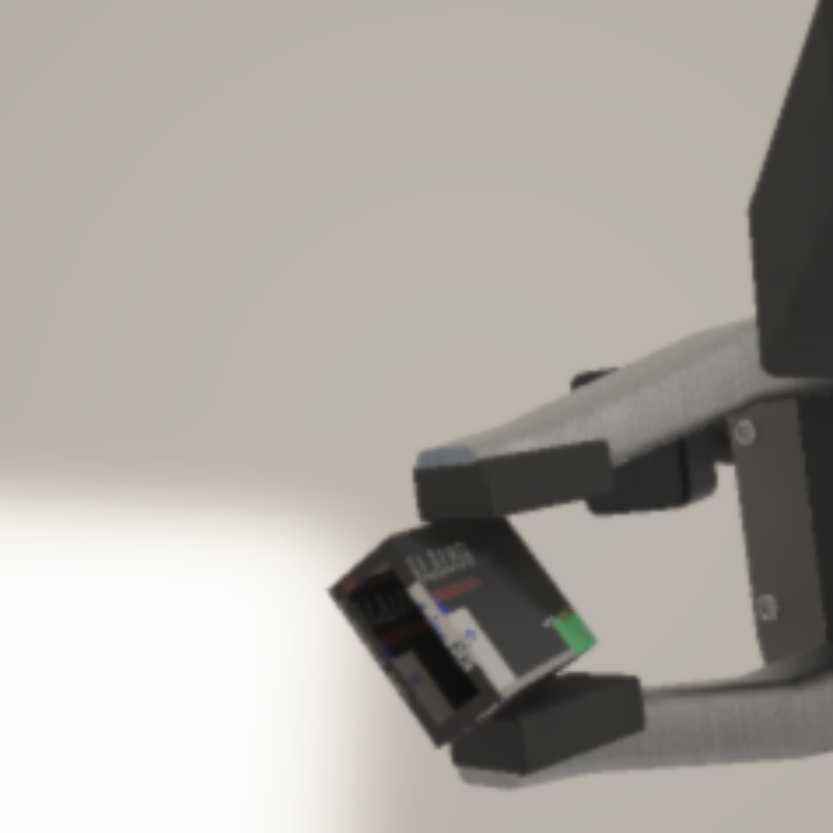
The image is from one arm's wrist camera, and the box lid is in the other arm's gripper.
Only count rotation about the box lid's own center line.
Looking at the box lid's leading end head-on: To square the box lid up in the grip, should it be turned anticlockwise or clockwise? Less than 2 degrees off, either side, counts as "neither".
Clockwise
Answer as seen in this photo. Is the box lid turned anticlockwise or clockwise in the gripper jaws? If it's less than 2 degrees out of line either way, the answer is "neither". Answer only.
Anticlockwise
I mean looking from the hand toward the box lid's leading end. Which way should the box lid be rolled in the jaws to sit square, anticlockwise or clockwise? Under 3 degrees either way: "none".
Anticlockwise
